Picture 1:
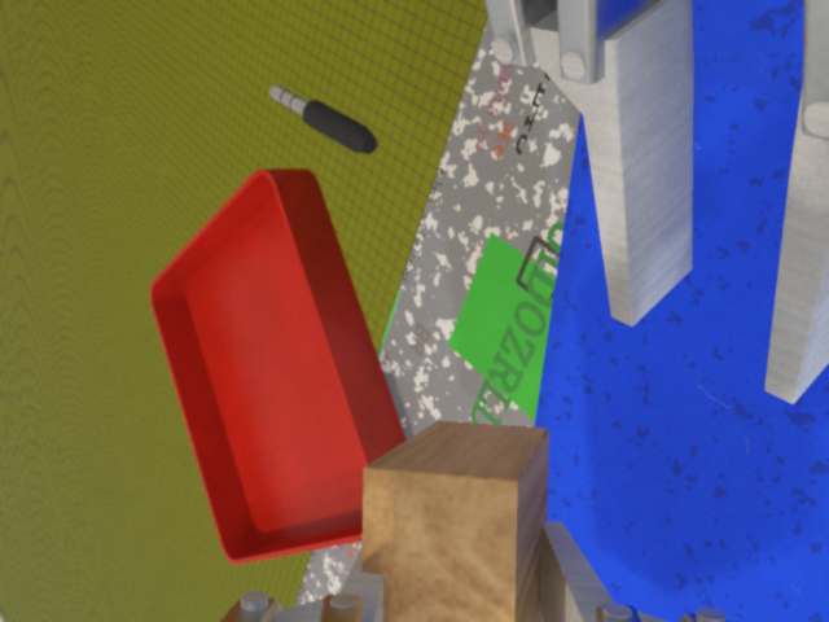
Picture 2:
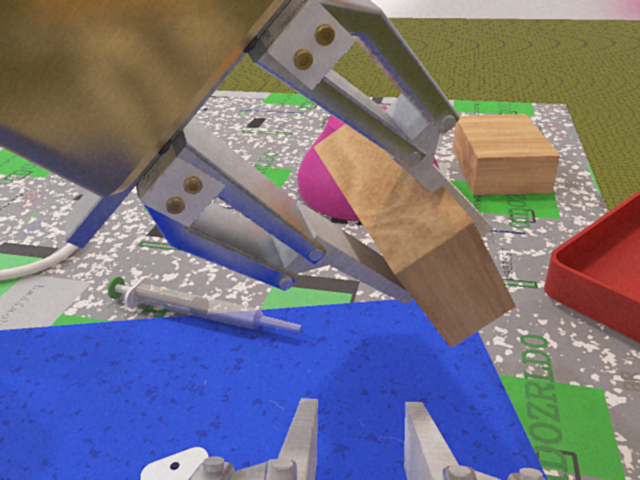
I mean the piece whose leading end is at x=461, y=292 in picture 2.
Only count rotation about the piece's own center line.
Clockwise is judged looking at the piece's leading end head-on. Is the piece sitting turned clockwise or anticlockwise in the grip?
clockwise
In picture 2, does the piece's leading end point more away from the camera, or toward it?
toward
